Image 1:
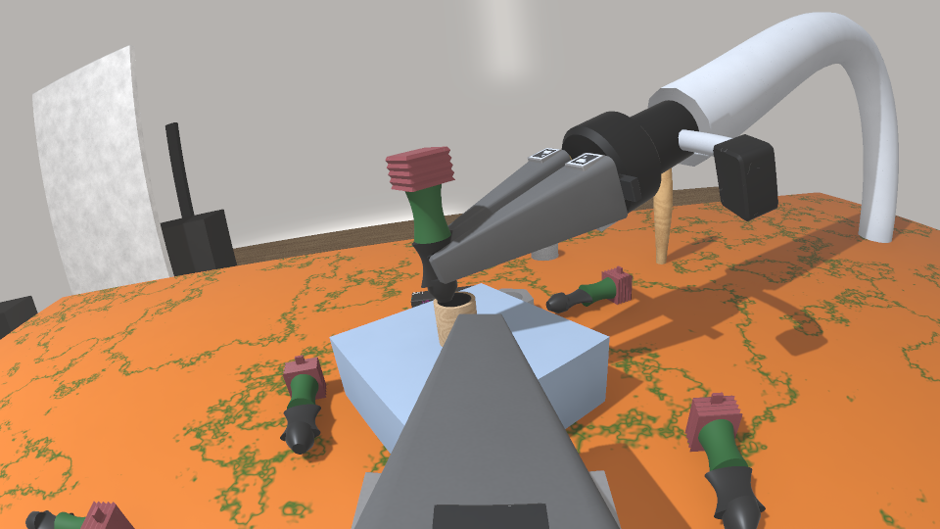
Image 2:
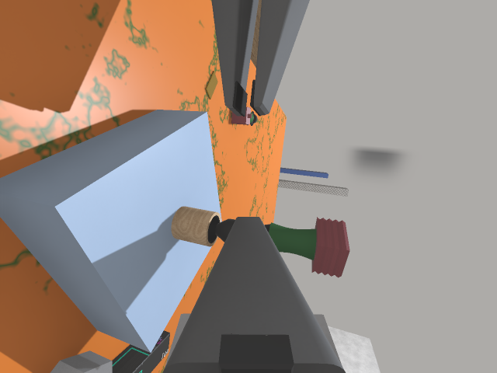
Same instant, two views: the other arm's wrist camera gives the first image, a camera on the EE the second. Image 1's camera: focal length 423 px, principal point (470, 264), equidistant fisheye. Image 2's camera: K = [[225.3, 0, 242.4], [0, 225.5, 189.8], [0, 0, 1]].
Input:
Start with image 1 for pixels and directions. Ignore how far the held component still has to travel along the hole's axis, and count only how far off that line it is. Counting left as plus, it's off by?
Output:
5 mm
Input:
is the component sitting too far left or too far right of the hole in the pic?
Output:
too far left
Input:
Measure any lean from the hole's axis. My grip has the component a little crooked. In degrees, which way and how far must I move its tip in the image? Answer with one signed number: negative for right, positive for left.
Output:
3.5°
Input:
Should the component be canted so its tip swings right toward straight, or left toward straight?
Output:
Left
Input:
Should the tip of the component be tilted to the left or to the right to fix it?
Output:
The tip should be tilted to the left.
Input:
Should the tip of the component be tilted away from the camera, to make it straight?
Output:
No
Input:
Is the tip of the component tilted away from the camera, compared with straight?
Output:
Yes
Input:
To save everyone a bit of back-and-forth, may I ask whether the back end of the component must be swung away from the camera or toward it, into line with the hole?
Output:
Away
